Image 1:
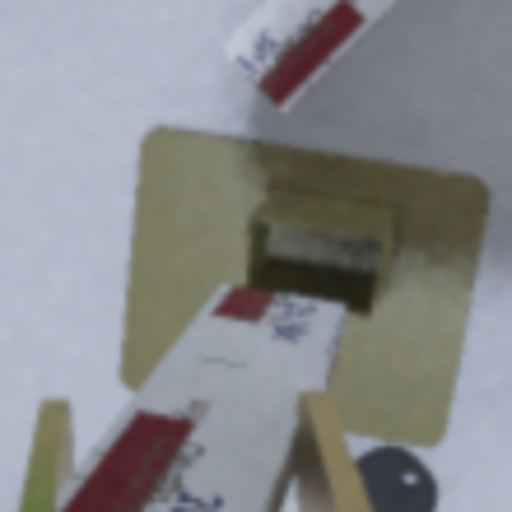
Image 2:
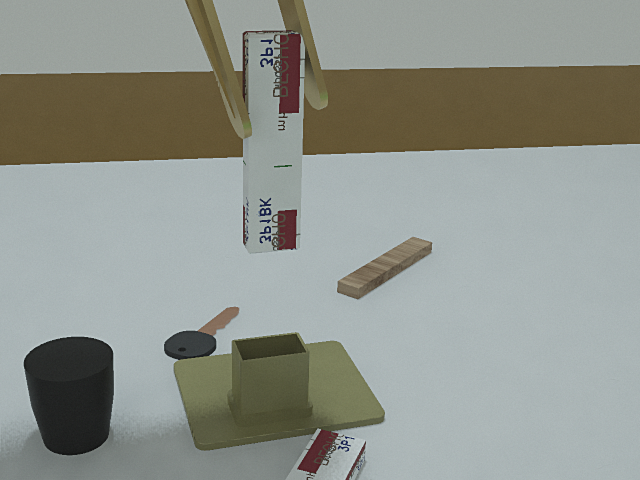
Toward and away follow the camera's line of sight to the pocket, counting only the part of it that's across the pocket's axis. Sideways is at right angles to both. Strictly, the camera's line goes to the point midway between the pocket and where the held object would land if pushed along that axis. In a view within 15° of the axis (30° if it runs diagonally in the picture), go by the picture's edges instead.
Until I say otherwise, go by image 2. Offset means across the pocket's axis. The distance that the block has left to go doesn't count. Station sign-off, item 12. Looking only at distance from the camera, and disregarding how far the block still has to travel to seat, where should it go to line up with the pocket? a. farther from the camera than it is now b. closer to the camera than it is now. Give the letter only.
a
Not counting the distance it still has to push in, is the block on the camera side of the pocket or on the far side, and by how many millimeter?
On the camera side, 4.4 mm.
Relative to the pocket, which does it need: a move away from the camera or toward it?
away
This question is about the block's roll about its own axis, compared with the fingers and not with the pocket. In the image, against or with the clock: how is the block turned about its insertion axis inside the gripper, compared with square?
with the clock
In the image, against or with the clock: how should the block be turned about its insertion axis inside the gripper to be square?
against the clock
